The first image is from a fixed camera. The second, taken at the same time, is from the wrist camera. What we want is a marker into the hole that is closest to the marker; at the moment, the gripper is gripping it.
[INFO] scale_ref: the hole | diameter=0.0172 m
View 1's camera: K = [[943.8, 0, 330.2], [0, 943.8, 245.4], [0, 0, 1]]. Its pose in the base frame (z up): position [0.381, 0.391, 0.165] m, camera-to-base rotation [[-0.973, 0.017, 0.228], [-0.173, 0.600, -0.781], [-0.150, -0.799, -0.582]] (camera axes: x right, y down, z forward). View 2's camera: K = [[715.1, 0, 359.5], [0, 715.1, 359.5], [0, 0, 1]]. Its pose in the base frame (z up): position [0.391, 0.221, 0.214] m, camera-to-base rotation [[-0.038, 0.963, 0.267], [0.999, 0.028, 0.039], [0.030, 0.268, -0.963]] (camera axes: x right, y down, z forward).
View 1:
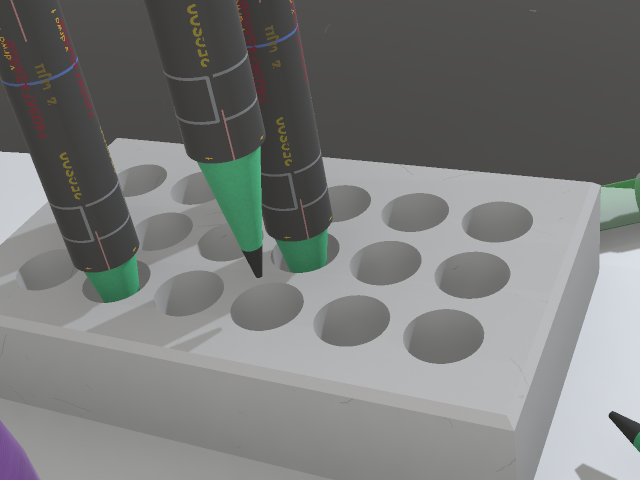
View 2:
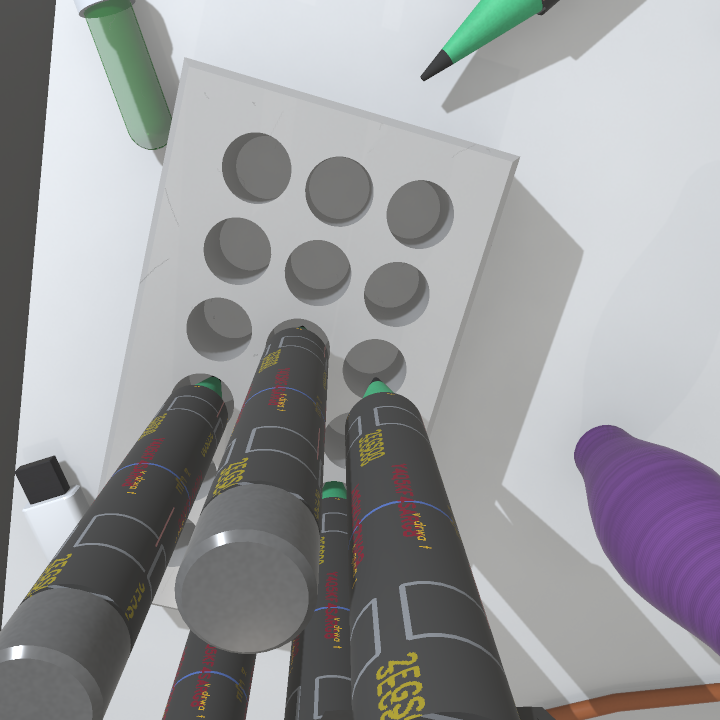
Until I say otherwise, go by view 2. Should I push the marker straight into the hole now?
Yes. It's lined up and straight, so push it straight in.
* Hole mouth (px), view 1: (266, 305)
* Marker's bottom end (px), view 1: (259, 275)
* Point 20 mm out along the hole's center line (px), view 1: (249, 235)
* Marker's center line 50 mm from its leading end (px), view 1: (208, 74)
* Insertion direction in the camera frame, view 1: [0.15, 0.80, 0.58]
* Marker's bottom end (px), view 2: (375, 380)
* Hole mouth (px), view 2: (374, 370)
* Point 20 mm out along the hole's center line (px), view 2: (378, 393)
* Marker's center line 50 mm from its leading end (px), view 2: (389, 458)
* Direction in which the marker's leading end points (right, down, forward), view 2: [-0.03, -0.27, 0.96]
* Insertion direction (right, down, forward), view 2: [-0.03, -0.27, 0.96]
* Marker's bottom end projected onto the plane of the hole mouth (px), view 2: (374, 370)
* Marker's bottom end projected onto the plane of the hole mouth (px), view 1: (266, 305)
